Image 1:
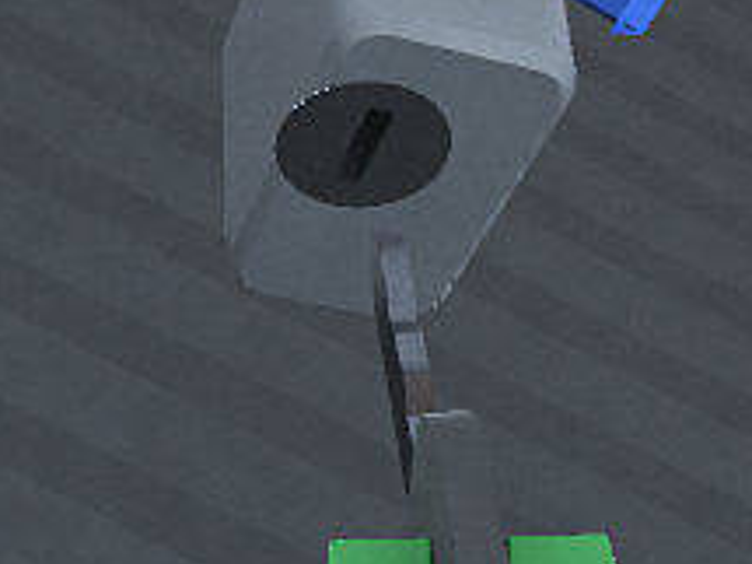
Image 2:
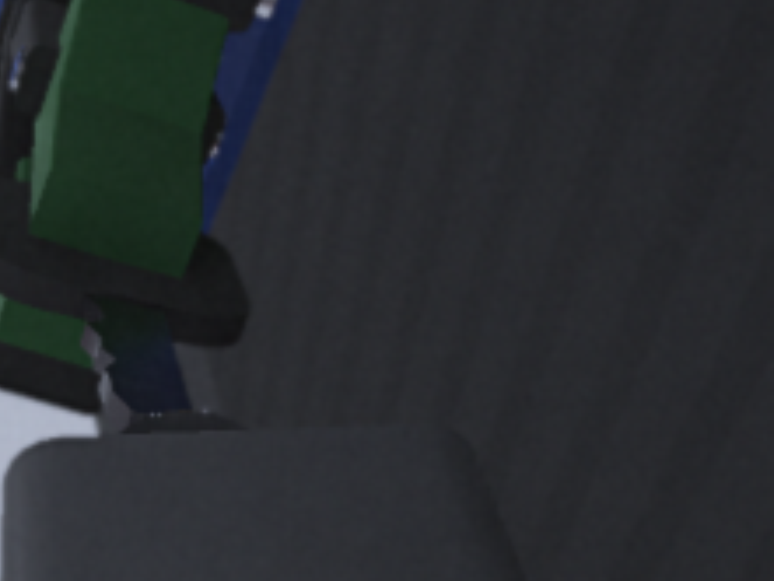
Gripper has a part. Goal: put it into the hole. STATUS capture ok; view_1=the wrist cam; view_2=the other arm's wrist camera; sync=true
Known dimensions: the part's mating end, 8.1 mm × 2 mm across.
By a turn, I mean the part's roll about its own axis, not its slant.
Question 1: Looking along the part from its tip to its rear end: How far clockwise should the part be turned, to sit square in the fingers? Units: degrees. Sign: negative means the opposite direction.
2
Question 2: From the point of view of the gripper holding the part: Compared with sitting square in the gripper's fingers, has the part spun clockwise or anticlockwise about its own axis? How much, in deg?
2 degrees clockwise
